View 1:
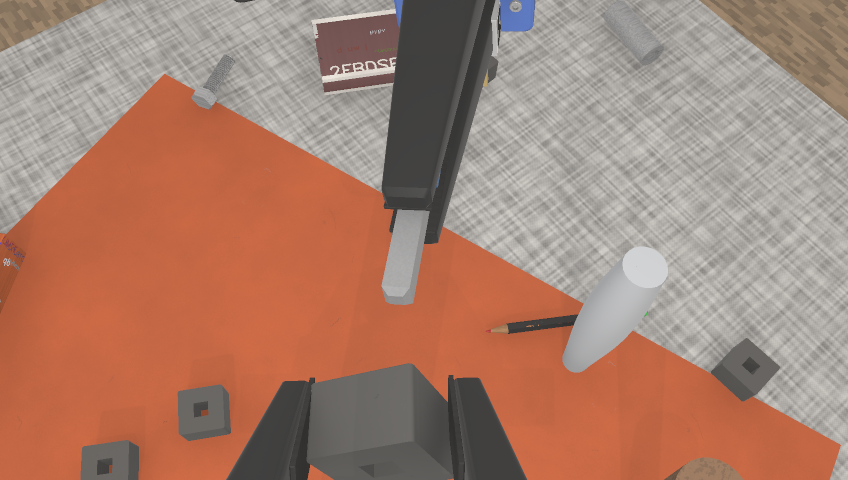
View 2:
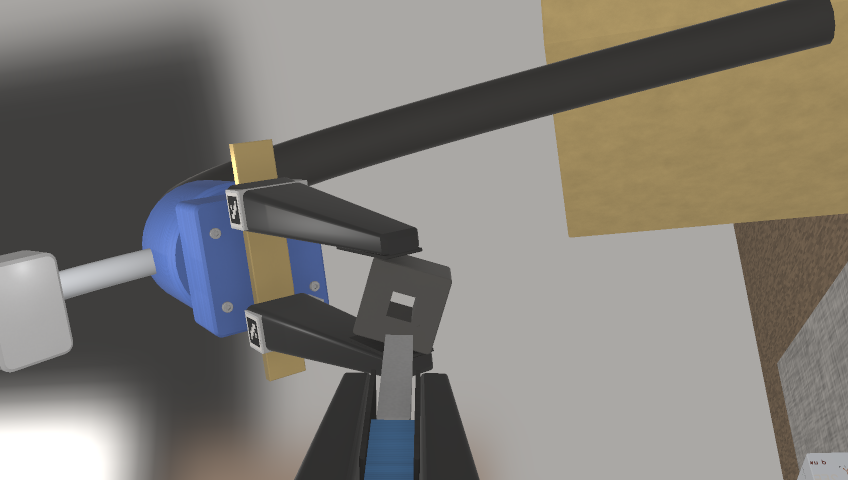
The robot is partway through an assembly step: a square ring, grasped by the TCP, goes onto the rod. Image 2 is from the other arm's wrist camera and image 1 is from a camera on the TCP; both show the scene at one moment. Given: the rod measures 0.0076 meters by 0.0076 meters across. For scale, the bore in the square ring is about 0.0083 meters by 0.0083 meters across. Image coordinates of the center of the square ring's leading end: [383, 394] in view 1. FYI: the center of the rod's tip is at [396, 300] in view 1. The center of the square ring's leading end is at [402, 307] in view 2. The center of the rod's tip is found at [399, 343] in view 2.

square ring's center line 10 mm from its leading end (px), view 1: [382, 434]
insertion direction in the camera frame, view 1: [0.14, -0.80, 0.59]
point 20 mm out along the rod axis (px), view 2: [401, 313]
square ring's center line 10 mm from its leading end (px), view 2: [403, 299]
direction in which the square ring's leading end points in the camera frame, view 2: [-0.01, 0.18, -0.98]
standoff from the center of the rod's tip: 27.0 mm
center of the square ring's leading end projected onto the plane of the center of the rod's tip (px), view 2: [399, 348]
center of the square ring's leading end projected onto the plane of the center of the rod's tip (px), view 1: [401, 300]

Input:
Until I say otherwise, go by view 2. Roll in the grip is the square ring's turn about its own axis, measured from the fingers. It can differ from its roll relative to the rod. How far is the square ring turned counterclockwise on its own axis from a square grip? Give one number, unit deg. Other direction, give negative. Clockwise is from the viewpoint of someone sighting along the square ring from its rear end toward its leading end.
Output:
+23

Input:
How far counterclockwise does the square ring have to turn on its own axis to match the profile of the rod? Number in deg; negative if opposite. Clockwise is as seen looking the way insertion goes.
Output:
-16

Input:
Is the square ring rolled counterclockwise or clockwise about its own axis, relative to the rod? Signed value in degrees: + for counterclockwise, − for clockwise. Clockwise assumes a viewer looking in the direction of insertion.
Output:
+16

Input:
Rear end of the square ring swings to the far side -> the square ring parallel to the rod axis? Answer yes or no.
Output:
no

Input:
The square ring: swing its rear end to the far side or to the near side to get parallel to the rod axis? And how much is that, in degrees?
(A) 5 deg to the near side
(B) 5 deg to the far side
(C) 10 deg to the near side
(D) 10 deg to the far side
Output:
C

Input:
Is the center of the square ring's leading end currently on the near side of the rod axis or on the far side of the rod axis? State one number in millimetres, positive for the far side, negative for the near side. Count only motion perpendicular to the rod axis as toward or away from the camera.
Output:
+1.3
